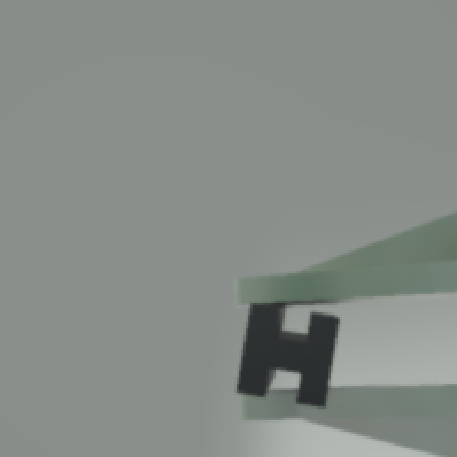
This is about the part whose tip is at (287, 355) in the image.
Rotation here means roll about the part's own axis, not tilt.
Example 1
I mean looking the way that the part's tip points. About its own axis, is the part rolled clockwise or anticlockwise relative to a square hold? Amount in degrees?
Anticlockwise, 13 deg
